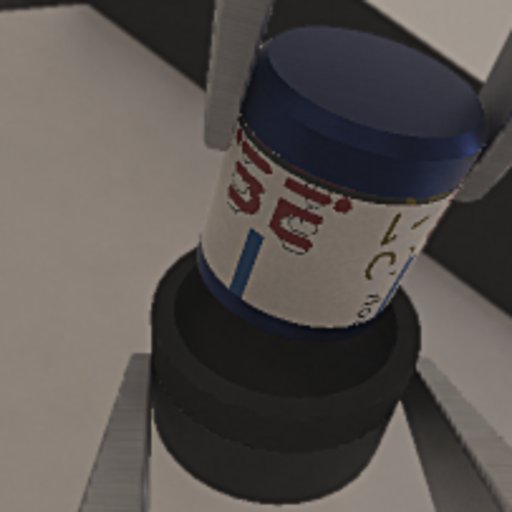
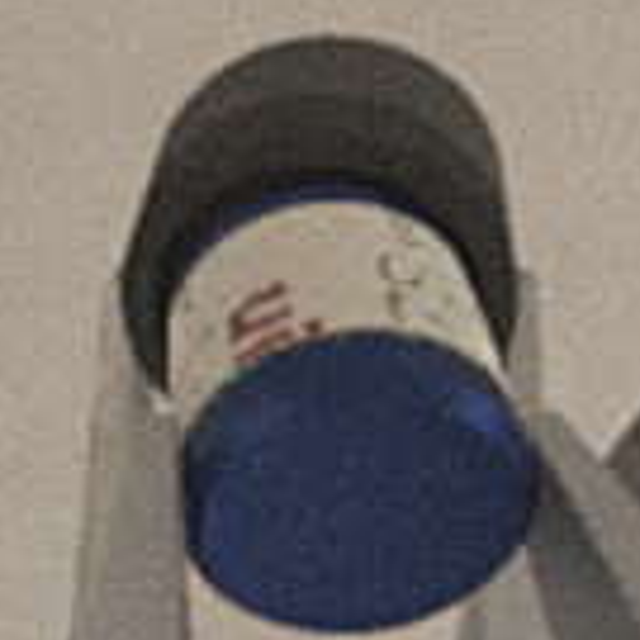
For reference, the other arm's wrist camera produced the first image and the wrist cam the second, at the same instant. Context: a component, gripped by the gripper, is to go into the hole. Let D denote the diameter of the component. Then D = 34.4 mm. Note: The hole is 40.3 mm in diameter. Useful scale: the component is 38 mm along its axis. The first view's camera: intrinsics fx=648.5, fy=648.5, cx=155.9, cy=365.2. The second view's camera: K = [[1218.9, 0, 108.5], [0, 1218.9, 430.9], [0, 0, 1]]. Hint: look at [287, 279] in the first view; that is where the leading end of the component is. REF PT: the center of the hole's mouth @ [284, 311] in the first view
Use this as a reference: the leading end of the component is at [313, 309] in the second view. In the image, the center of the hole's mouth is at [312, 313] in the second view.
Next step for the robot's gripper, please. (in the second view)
Tilt the component's tail end 9.9° left, pivoting on its leading end. Move the component 0.0036 m farther from the camera. Then slide it straight in.
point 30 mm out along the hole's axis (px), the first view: [314, 164]
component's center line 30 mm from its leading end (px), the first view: [353, 126]
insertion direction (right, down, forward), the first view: [0.00, 0.66, 0.75]
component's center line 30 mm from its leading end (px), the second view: [349, 476]
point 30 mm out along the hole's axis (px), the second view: [296, 473]
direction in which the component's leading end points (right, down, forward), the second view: [0.01, -0.63, 0.77]
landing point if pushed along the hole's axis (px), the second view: [315, 288]
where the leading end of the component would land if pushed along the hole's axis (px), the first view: [283, 297]
